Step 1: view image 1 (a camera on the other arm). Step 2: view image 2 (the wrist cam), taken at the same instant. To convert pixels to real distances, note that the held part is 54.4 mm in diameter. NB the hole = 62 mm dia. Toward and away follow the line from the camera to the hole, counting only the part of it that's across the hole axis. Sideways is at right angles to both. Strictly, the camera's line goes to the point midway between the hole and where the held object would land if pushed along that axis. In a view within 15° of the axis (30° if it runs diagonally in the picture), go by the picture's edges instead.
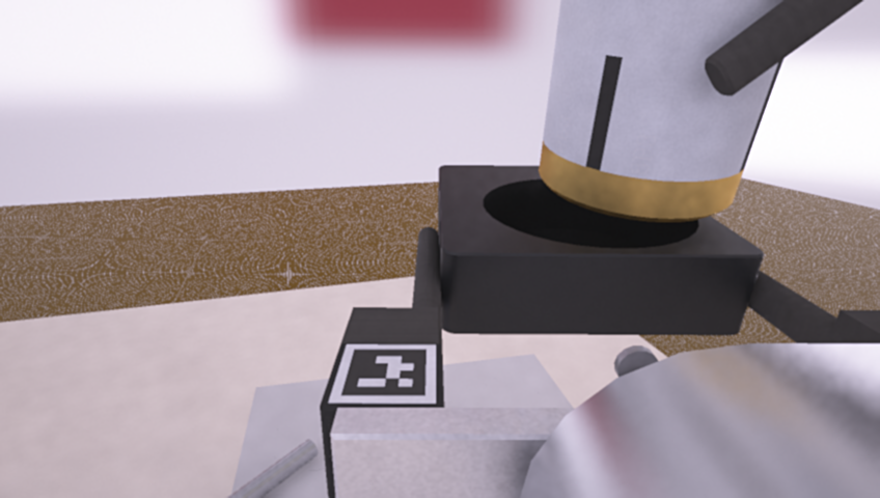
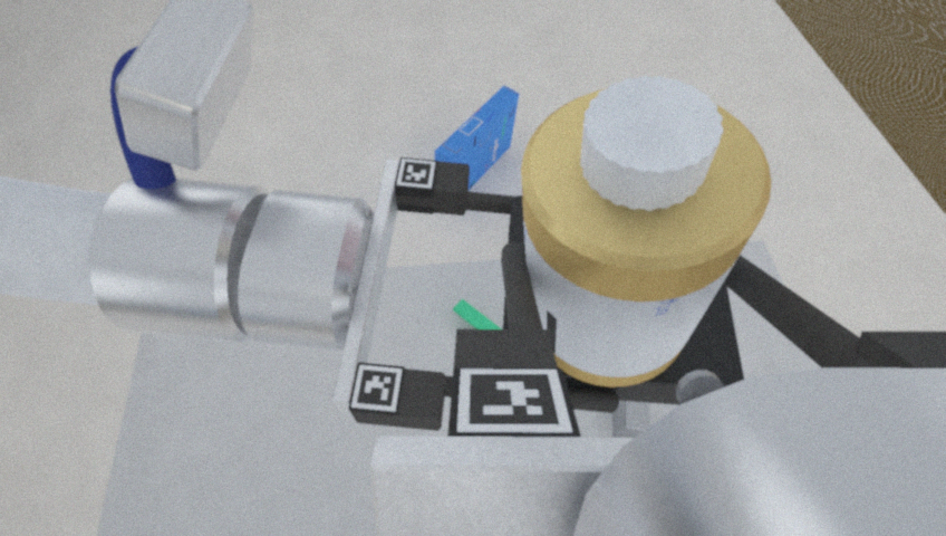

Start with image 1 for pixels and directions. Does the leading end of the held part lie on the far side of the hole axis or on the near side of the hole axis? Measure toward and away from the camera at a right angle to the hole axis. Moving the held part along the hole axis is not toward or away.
Far side

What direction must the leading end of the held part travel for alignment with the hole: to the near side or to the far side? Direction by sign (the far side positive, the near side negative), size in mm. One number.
-6.1

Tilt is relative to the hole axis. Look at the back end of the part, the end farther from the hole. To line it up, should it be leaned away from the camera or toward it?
Away

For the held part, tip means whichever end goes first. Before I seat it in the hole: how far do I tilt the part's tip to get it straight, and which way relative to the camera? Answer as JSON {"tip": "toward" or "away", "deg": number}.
{"tip": "toward", "deg": 6}
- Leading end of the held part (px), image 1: (629, 183)
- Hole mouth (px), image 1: (585, 206)
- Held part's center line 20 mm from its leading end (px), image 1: (645, 117)
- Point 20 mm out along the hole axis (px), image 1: (595, 140)
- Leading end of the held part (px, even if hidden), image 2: (606, 313)
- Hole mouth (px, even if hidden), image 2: (596, 290)
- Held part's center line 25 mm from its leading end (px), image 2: (614, 279)
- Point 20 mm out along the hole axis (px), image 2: (607, 263)
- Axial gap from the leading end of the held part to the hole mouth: 6.8 mm
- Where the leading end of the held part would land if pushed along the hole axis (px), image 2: (602, 321)
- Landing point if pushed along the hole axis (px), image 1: (625, 205)
